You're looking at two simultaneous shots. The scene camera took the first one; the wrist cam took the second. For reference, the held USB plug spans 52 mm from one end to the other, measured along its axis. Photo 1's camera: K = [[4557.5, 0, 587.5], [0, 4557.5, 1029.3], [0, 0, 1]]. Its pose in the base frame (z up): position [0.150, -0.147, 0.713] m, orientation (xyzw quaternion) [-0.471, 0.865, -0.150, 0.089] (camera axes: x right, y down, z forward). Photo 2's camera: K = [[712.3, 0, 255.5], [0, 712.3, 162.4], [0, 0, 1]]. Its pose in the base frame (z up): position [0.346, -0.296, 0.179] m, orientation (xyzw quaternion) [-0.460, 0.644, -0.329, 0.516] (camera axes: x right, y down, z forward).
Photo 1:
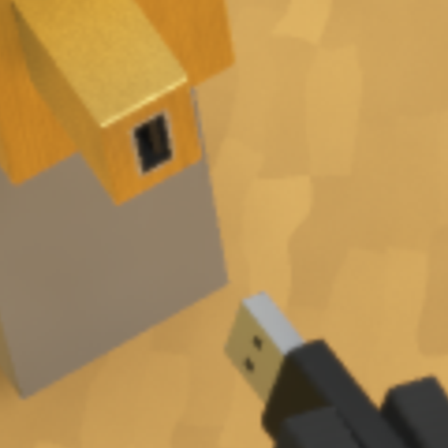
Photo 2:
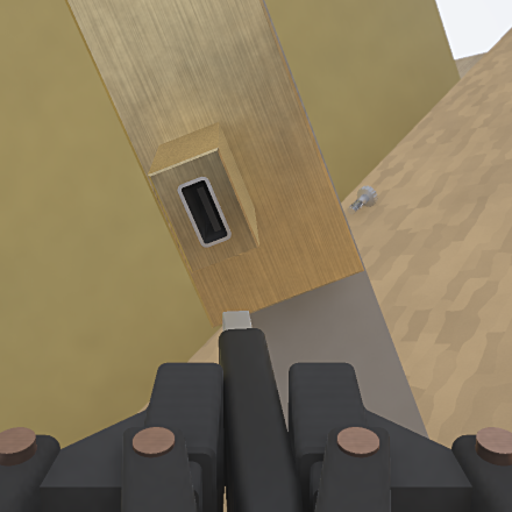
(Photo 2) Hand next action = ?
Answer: Tilt the held USB plug's tail end 3° to the left, pivoting on its tip. Roll it 21° anticlockwise, as seen from its tail end. Shift the held USB plug 6 mm to the left and 16 mm toward the viewer. Then slide it straight in.
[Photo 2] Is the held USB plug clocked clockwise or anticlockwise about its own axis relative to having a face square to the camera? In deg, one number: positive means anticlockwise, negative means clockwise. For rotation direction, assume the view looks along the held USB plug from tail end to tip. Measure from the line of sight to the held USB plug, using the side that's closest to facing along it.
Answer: -7
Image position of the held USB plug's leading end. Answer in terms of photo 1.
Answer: [243, 320]
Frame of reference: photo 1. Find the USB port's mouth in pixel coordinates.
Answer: [153, 143]
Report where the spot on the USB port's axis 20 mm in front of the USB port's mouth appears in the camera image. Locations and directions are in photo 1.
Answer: [224, 245]
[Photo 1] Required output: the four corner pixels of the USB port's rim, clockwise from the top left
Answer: [133, 128], [163, 112], [172, 157], [142, 174]
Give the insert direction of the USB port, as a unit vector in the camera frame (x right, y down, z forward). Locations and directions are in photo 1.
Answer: [-0.54, -0.79, 0.30]
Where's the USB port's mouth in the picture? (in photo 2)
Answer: [204, 212]
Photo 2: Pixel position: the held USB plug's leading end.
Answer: [235, 342]
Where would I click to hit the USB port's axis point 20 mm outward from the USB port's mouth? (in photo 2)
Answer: [201, 250]
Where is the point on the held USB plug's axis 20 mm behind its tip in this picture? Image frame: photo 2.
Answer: [246, 411]
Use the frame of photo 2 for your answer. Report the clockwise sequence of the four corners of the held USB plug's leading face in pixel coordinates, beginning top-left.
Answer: [222, 311], [248, 309], [249, 373], [223, 374]
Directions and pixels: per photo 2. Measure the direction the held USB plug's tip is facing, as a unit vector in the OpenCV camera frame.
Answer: [-0.10, -0.25, 0.96]
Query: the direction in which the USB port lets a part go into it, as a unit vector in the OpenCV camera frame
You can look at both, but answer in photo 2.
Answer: [-0.04, -0.25, 0.97]
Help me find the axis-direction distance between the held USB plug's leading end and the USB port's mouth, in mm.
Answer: 23
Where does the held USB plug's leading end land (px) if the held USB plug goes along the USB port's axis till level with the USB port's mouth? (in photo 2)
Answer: [233, 285]
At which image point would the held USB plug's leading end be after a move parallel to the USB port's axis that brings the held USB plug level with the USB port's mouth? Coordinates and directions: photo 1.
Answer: [161, 204]
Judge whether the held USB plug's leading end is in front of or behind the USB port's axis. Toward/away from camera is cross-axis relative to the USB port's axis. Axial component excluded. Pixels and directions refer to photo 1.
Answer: Behind
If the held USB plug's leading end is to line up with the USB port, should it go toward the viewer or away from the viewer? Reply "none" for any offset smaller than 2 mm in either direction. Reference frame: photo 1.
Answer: Toward
